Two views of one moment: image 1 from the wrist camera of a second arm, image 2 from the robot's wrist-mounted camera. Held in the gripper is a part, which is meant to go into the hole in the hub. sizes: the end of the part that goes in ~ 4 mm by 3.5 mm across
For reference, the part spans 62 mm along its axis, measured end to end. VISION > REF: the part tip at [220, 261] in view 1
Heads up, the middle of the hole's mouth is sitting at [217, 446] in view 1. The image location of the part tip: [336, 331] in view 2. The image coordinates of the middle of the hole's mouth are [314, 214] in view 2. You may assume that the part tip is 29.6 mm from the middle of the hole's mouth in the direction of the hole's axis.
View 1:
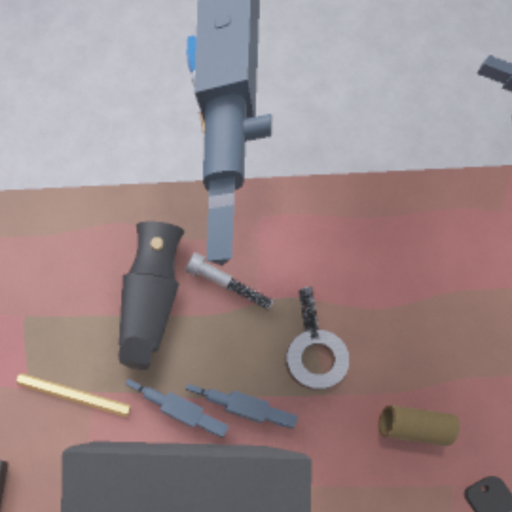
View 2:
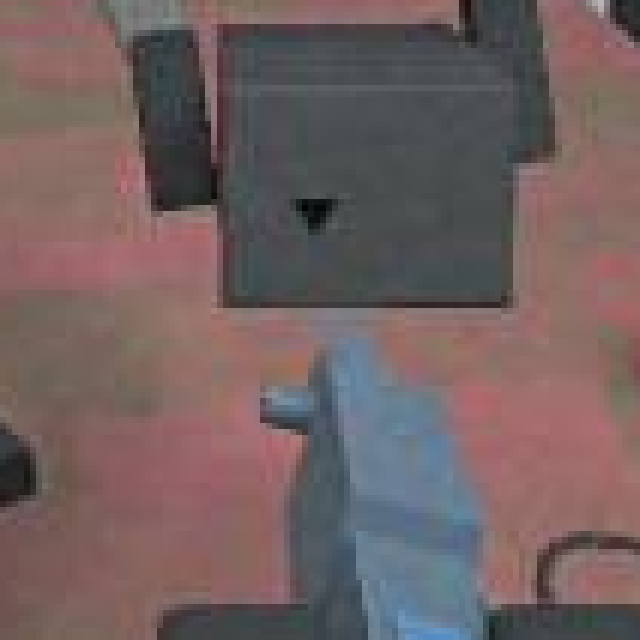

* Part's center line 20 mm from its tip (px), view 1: [225, 137]
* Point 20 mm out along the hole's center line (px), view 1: [219, 317]
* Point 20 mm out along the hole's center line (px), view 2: [329, 269]
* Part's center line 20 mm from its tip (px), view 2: [355, 423]
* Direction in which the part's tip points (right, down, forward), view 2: [0.03, -0.16, 0.99]
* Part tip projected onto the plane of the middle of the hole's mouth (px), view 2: [312, 238]
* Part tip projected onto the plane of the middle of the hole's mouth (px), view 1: [216, 445]

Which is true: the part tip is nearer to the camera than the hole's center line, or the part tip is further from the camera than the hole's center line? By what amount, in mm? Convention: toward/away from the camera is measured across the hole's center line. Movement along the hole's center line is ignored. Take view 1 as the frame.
Further, 3 mm

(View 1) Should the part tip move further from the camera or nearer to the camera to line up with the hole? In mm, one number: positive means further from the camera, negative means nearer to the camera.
-3

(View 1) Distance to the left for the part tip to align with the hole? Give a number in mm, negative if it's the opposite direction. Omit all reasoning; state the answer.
0

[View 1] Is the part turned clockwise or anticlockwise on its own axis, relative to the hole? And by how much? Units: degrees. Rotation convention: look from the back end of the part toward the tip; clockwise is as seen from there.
Unclear from this view: probably between 46 degrees clockwise and 11 degrees clockwise. A closer look or another angle would help.
